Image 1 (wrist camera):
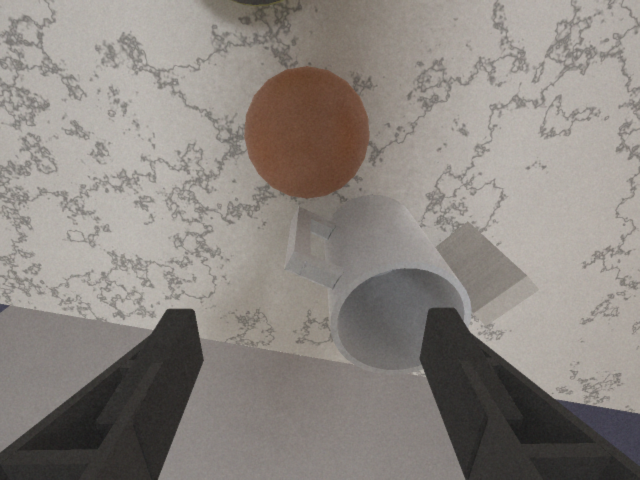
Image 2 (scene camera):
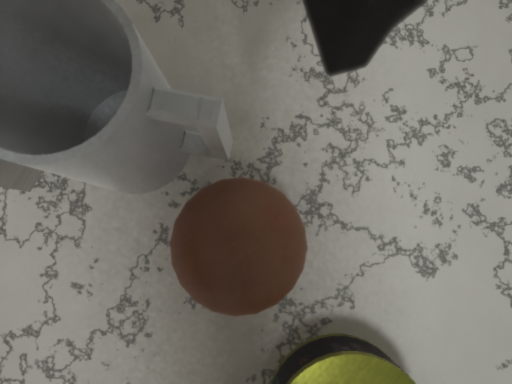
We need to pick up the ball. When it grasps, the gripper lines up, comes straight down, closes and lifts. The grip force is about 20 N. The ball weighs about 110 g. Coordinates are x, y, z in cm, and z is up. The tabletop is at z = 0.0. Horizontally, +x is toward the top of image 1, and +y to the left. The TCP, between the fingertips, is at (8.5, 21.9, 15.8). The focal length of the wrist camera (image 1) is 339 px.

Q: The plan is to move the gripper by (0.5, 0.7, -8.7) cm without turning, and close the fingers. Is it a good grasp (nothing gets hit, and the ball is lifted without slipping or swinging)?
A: No
